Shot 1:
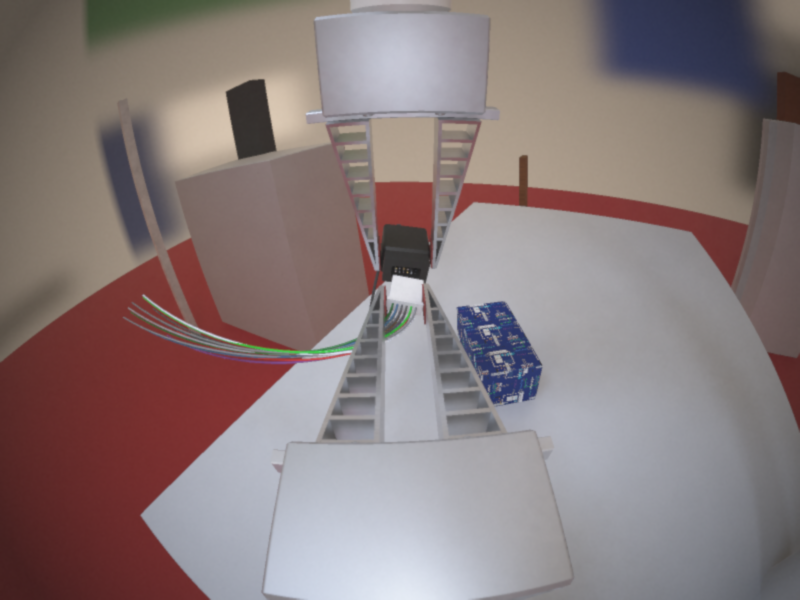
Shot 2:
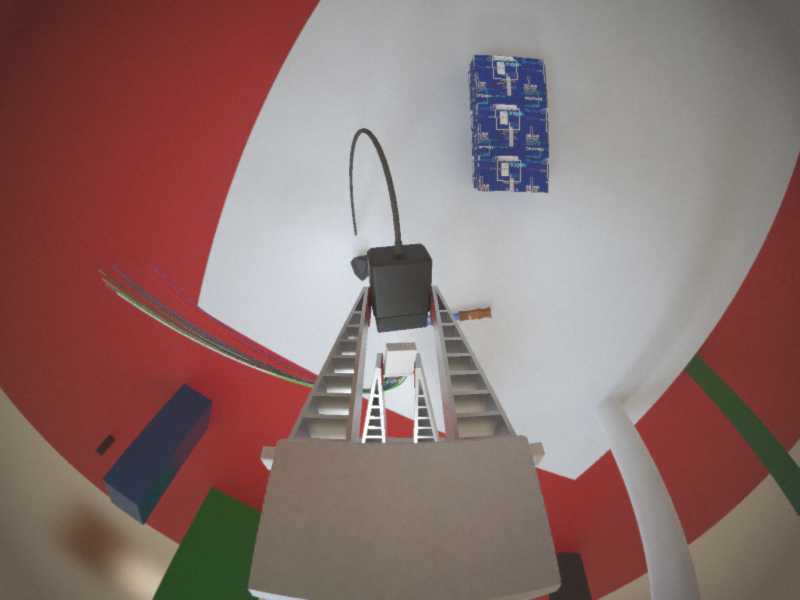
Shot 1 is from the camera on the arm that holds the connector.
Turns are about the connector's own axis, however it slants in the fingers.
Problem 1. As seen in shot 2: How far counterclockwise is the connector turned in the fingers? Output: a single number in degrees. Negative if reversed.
11.2
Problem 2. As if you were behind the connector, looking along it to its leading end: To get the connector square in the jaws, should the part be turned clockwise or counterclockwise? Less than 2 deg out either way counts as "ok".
counterclockwise
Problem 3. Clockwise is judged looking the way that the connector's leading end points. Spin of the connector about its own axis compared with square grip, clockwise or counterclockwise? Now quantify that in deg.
clockwise, 11.2 deg
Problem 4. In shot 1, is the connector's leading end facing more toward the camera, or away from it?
away
